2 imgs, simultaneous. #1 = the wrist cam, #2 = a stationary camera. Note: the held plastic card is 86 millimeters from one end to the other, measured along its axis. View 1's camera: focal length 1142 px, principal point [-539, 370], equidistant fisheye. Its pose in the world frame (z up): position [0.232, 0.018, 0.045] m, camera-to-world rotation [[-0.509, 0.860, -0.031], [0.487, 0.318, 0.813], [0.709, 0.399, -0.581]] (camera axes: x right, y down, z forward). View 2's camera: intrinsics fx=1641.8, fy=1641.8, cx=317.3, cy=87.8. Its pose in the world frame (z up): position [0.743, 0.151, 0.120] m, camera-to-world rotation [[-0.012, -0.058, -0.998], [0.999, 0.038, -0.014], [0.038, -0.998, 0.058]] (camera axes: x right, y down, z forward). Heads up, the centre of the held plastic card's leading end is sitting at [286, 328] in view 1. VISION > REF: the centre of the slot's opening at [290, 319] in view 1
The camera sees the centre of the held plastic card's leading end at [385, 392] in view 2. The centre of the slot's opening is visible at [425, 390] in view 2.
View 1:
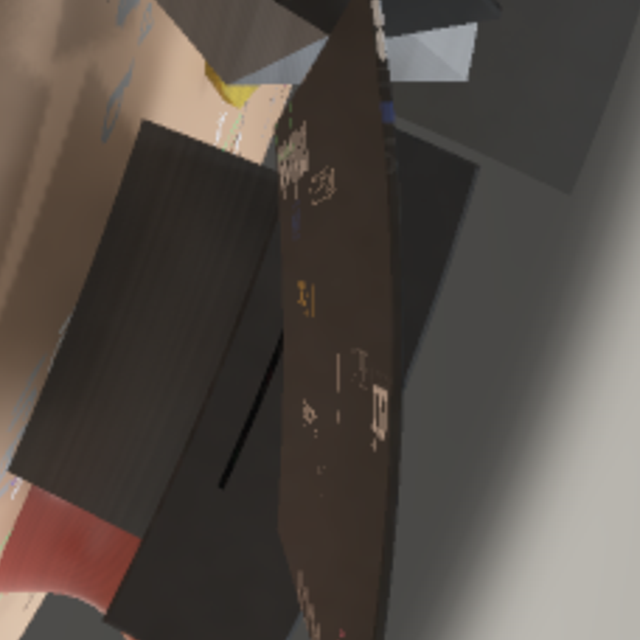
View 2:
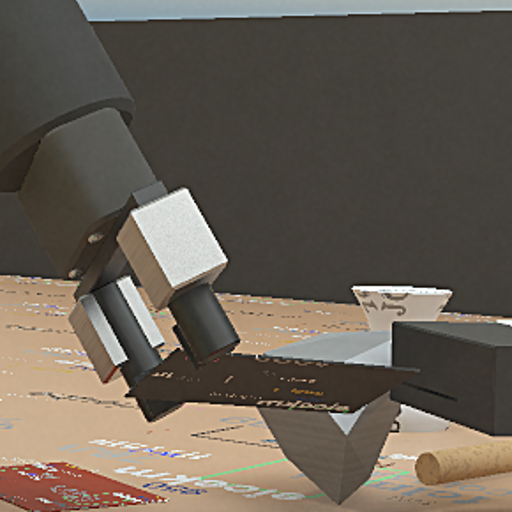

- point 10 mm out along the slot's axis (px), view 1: [292, 316]
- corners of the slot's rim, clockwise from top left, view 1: [343, 153], [350, 156], [226, 483], [219, 480]
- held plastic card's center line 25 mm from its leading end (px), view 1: [304, 340]
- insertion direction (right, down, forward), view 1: [0.63, 0.00, 0.77]
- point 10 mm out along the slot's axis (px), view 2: [398, 390]
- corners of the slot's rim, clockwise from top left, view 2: [396, 379], [456, 398], [456, 402], [396, 382]
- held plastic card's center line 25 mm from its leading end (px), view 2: [319, 387]
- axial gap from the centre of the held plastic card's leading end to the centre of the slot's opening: 0.0161 m
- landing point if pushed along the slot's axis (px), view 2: [427, 392]
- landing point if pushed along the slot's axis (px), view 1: [282, 332]

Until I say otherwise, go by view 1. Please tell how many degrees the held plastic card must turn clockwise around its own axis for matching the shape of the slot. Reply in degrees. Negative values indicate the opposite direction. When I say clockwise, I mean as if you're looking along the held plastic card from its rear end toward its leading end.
23.3

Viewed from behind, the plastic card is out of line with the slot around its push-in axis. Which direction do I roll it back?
Clockwise

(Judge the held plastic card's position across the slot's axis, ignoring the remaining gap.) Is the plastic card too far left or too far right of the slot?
left

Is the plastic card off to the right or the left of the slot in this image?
The left

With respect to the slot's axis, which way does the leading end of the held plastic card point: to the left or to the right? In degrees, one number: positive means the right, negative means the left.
-3.3

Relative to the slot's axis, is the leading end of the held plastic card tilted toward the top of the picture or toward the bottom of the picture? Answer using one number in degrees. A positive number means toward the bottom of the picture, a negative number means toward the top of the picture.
-4.7
